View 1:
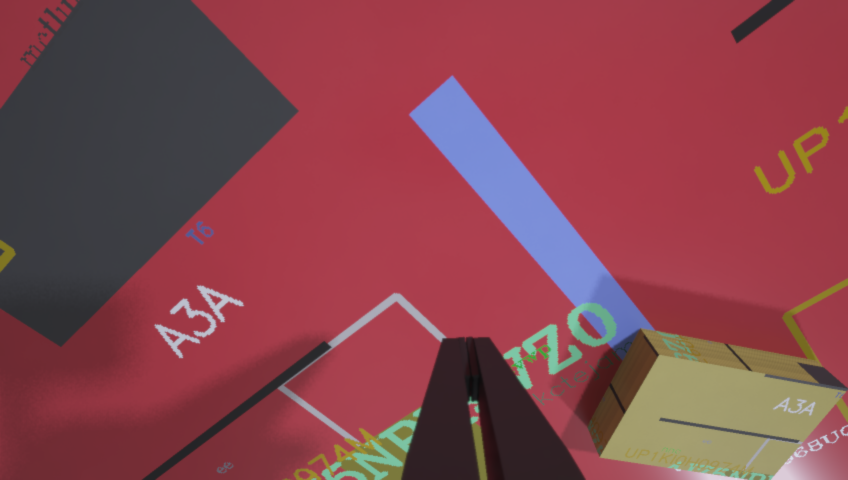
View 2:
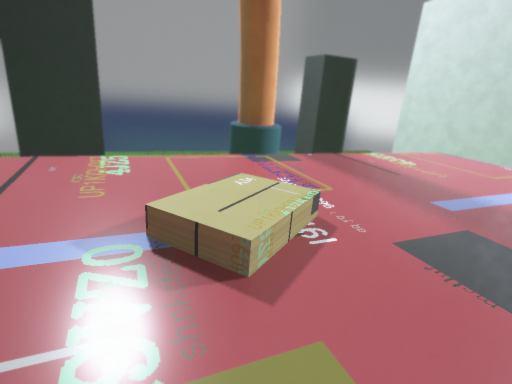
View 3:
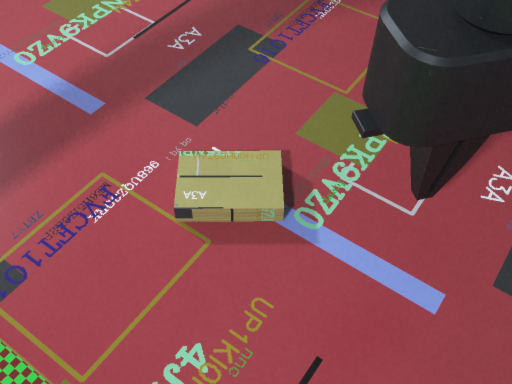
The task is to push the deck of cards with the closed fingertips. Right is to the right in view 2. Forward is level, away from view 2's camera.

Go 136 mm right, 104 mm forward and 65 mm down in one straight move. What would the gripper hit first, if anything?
The deck of cards
